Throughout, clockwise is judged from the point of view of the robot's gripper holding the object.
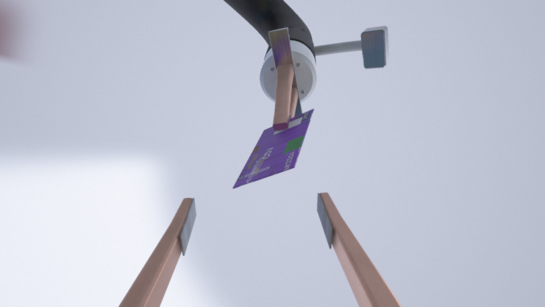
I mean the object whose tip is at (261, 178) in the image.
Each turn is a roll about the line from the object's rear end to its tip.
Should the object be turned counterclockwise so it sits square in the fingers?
yes
